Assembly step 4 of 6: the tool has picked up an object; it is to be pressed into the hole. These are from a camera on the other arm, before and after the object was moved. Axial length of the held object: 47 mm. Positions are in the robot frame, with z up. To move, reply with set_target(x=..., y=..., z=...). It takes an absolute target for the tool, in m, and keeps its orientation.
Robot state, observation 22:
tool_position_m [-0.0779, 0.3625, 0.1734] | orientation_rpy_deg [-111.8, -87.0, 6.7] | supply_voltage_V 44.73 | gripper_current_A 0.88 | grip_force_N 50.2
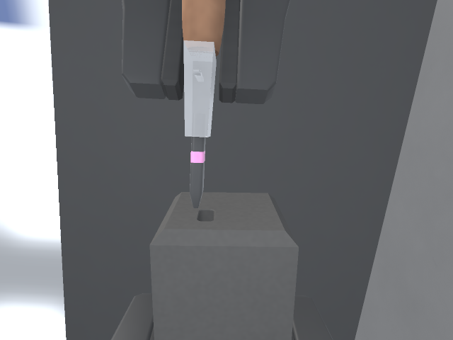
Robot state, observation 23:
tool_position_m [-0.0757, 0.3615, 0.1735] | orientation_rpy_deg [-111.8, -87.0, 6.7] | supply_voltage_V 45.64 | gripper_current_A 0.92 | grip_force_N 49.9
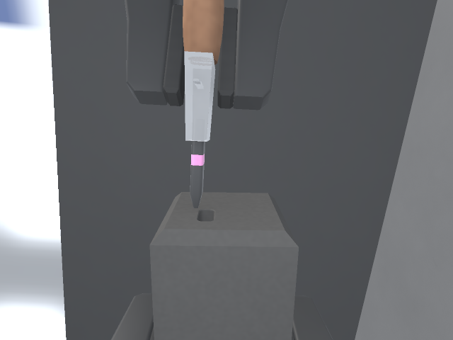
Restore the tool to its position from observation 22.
set_target(x=-0.0779, y=0.3625, z=0.1734)

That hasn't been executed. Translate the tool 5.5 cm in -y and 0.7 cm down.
set_target(x=-0.0757, y=0.3065, z=0.1665)
